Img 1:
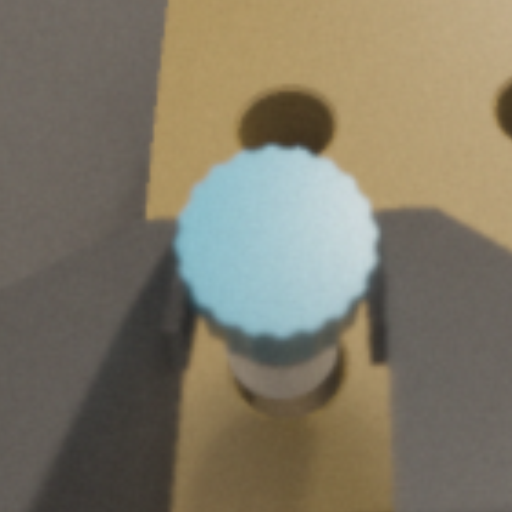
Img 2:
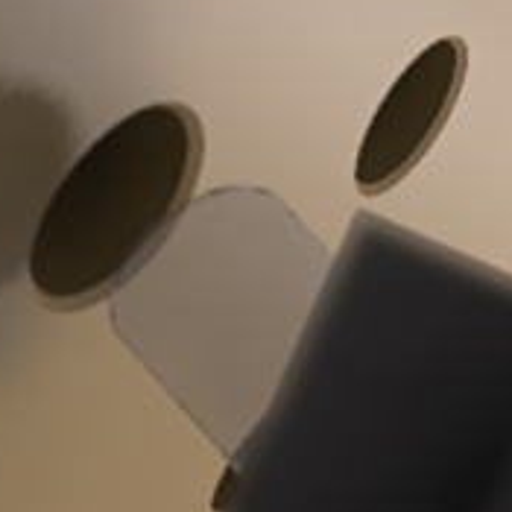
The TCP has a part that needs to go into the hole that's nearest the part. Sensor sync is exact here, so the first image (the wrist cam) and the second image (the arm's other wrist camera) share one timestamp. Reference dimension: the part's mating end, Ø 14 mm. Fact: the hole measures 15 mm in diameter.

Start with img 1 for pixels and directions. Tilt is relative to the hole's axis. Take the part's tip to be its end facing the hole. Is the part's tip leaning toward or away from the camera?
It's leaning away from the camera.
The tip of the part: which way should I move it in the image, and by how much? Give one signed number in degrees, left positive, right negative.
-3°
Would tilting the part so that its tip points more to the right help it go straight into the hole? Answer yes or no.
yes
